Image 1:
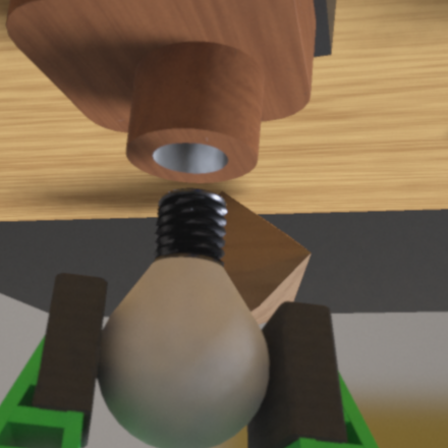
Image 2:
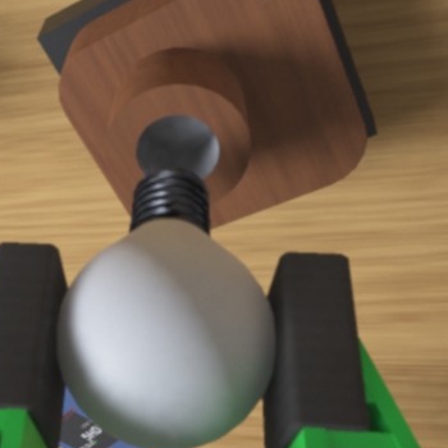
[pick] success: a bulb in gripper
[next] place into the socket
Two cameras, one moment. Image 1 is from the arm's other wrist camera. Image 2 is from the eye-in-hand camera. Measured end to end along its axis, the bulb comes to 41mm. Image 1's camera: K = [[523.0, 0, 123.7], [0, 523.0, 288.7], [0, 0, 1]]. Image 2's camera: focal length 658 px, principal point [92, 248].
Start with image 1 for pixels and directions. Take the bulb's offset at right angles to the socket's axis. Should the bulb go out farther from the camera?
Yes
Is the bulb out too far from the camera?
No
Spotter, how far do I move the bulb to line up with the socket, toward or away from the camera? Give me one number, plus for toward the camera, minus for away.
-3 mm
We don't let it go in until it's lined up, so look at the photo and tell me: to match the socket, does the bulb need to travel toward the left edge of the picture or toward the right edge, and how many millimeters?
Toward the left edge, 1 mm
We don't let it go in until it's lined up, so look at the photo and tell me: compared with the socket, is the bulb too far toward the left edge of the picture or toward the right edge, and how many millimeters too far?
Toward the right edge, 1 mm
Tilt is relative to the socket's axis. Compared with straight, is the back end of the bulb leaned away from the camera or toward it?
Toward the camera
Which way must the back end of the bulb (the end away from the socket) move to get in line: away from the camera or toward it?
Away from the camera
